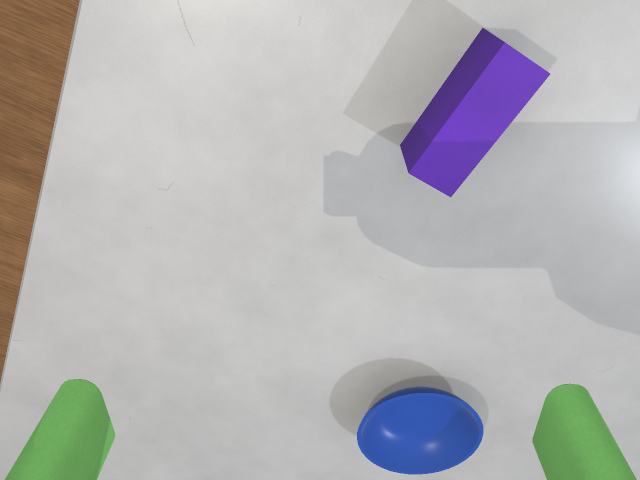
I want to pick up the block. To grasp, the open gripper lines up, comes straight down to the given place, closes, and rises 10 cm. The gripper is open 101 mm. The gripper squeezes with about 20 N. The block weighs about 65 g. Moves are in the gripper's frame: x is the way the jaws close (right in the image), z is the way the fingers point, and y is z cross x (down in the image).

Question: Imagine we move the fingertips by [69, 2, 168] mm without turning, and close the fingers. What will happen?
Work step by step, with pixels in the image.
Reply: Open fingertips: [364, 153] and [560, 153]
Their height above the table: 24 mm
Way in: clear.
The fingers overlap it by 15 mm from their tips.
Width at the pads: 34 mm
Once gripped, the pads press on it head-on.
Weight: about 65 g
Center of mass: [466, 113], 23 mm horizontally from the middle of where it's gripped
The pads can hold that.
Answer: It's held firmly, and lifts cleanly.
